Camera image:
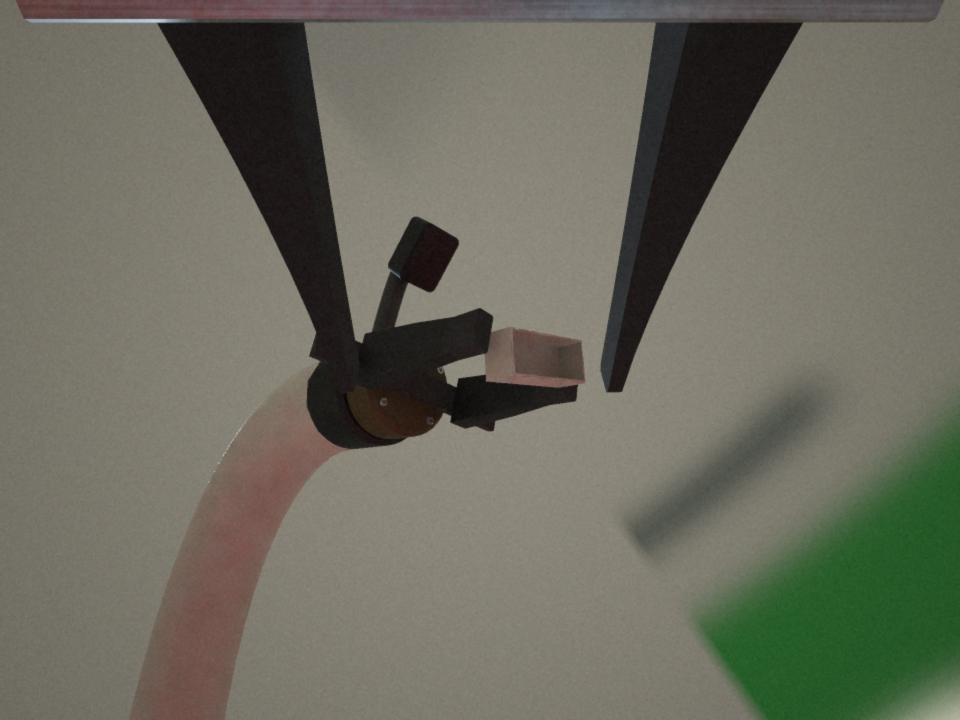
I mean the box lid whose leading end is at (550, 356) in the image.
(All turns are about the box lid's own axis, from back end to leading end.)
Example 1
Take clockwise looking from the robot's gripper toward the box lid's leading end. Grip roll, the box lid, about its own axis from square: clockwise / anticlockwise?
clockwise

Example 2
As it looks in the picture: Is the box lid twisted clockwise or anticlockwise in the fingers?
anticlockwise

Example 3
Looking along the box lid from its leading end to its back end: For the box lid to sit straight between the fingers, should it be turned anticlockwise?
no

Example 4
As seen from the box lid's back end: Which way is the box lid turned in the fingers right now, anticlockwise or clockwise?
clockwise
